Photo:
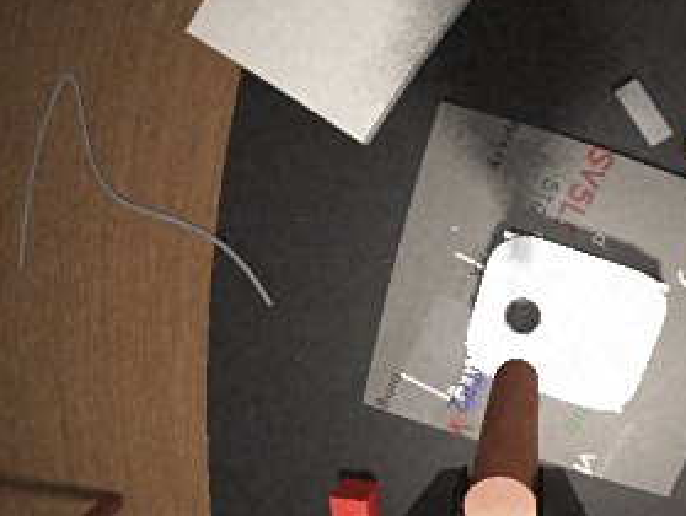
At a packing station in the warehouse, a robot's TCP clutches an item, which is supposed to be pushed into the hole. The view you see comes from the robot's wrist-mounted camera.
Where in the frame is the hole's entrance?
x=522, y=316

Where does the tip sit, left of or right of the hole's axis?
Right

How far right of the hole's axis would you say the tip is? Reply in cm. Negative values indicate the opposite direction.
0.47

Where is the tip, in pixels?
x=516, y=380

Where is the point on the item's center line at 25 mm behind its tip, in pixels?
x=512, y=408

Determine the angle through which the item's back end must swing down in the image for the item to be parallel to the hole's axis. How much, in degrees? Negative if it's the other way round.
0

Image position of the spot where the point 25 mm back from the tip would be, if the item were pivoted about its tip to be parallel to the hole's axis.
x=509, y=408

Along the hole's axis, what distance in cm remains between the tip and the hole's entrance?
Hard to tell from nearly end-on: probably 6.20 to 9.20 cm. A side view would settle it.

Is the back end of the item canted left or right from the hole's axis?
Right

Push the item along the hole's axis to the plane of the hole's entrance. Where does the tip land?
x=532, y=318
